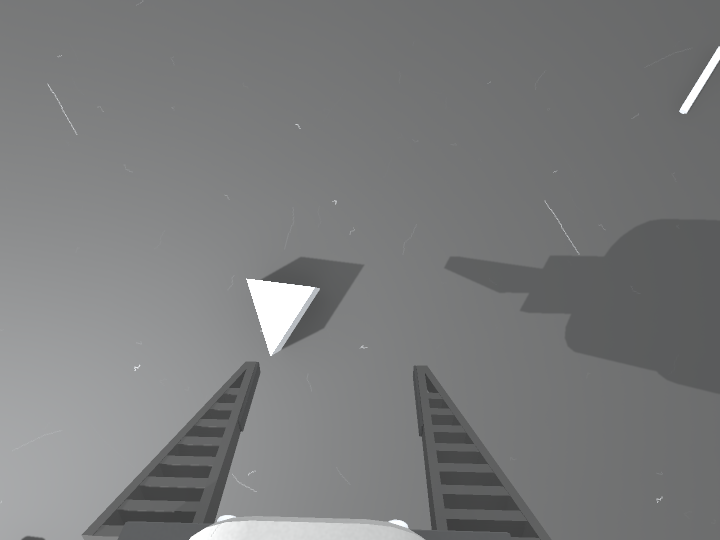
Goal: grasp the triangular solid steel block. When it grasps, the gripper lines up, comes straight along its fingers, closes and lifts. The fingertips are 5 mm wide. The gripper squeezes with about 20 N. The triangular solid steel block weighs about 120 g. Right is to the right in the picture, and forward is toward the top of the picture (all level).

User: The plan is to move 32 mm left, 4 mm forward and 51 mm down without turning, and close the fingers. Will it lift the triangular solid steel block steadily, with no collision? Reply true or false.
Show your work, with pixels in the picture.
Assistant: Open fingertips: (218, 341) and (333, 344)
Their height above the table: 35 mm
Way in: clear.
Between the pads: nothing. They close 10 mm short of it.
Answer: false
